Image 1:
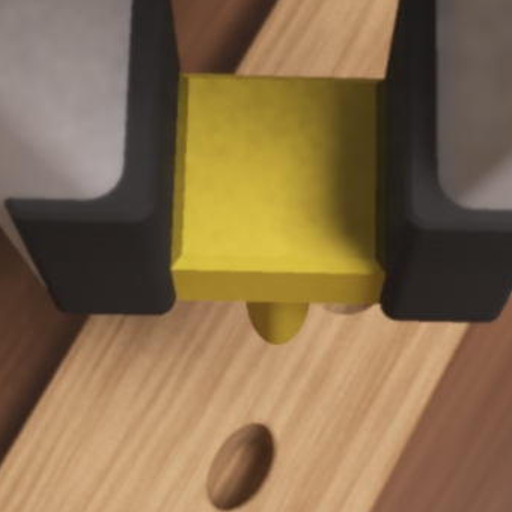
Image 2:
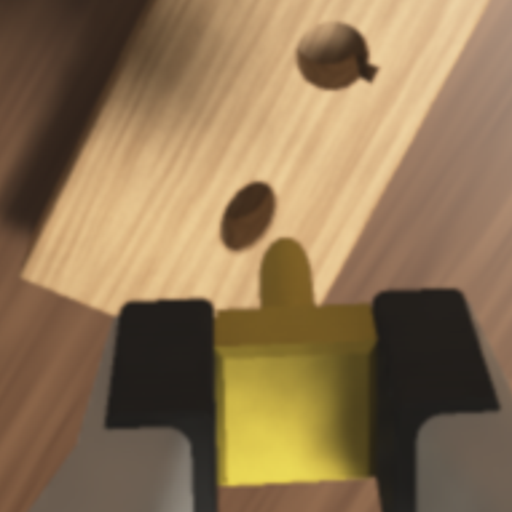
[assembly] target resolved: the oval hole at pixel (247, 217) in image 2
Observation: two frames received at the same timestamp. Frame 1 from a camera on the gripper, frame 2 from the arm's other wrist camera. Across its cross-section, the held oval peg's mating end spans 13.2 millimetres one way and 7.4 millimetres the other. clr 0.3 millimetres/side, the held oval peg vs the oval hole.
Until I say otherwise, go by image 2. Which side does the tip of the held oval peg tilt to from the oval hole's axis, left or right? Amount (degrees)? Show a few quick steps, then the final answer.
Tip at (285, 280)
30 mm back along its center line: (296, 411)
If it were straight, that would be at (291, 409)
The difference has a component of 4.9 px right
At about 8.62 px/mm, that's 4.9 / 8.62 = 0.6 mm
Its tail end leans asin(0.6 / 30) = 1° that way, so its tip points left
Answer: 1° left
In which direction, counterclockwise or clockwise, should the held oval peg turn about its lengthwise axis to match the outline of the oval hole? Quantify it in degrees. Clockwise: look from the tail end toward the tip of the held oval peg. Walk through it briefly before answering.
Across its tip, its midline runs from (258, 281) to (312, 279)
Matched to the oval hole, that would run from (261, 270) to (309, 289)
So it's rolled about 27° counterclockwise
Answer: 27° clockwise
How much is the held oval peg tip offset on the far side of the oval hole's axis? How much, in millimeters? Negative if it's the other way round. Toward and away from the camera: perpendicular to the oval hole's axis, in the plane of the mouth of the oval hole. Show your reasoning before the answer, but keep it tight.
Image 2: tip at (285, 280), oval hole at (247, 217)
Image 1: tip at (278, 287), oval hole at (240, 465)
Let g be the gap along the axis, d the offset away from image 2's camera, and s the offset to the right in image 2
s ≈ 5.6 mm
In image 2 it looks 8.5 mm out along the axis: 0.45 g + 0.89 d - 0.02 s = 8.5
In image 1 it looks 18.6 mm out along the axis: 0.21 g - 0.96 d - 0.2 s = 18.6
Solving: g = 41.7 mm, d = -11.4 mm
Answer: -11.4
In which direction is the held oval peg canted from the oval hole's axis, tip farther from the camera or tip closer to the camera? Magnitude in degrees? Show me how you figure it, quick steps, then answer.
If it were straight, the held oval peg would be seen about 29° from end-on
It's seen about 30° from end-on
Its tail end leans 30 - 29 = 1° farther from the camera, so its tip points closer to the camera
Answer: 1° closer
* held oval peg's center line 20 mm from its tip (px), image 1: (279, 218)
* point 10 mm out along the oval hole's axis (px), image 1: (237, 449)
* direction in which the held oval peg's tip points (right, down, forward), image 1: [-0.01, 0.22, 0.98]
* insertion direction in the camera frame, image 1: [0.01, 0.23, 0.97]
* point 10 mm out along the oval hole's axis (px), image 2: (246, 245)
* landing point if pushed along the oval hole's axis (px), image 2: (279, 154)
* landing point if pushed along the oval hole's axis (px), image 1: (281, 388)
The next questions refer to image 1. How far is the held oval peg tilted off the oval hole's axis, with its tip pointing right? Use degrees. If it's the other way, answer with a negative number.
-1
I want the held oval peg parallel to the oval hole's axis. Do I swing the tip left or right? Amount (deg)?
1° right
